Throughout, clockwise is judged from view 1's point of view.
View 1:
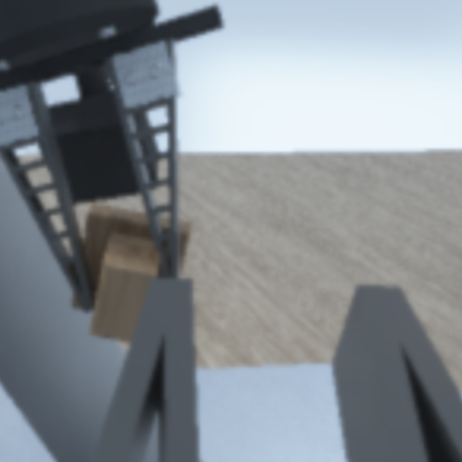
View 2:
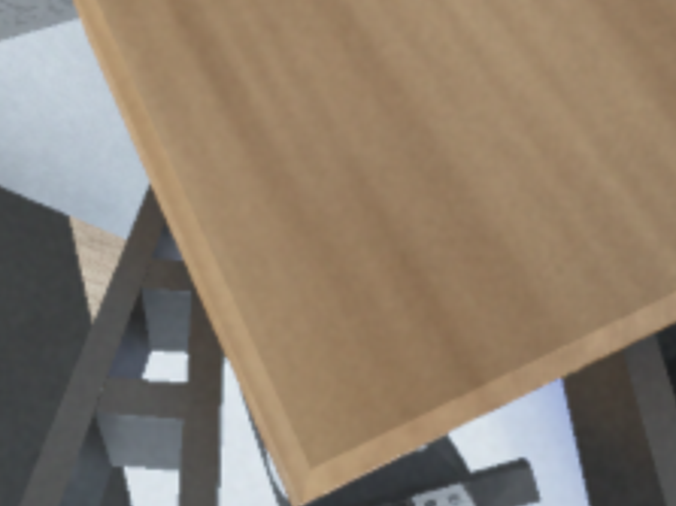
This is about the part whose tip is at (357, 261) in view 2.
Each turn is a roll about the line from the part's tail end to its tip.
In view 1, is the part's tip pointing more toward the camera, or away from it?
Toward

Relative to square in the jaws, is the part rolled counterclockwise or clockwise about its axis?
Clockwise
